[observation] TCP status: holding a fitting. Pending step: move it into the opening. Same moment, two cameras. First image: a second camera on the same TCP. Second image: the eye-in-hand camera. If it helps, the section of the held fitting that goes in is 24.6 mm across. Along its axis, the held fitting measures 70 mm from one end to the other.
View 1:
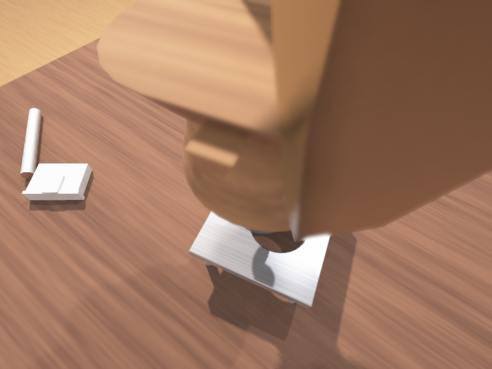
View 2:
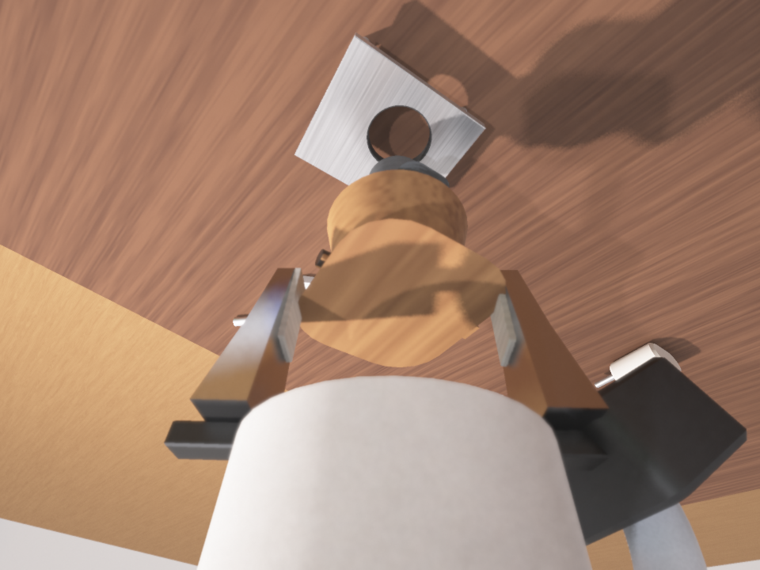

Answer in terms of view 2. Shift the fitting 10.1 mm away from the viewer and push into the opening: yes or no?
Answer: No. That move goes the wrong way. Tilt the fitting's rear end 3° toward the viewer, pivoting on its leading end. Shift the fitting 10.1 mm toward the viewer. Then slide it straight in.
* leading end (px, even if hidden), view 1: (262, 206)
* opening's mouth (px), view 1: (279, 223)
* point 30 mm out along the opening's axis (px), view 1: (291, 190)
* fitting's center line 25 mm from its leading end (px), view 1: (266, 170)
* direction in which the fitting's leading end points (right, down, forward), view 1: [0.00, 0.53, 0.85]
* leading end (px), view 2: (397, 181)
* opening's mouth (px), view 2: (399, 138)
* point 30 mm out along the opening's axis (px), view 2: (398, 171)
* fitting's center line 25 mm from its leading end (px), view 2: (396, 216)
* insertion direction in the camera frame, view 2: [0.04, -0.68, 0.74]
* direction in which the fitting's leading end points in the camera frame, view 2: [0.04, -0.71, 0.70]
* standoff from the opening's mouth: 19.4 mm
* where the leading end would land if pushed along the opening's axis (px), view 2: (397, 160)
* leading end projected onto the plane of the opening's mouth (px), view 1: (258, 225)
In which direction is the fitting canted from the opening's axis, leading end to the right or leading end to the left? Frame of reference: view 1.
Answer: right
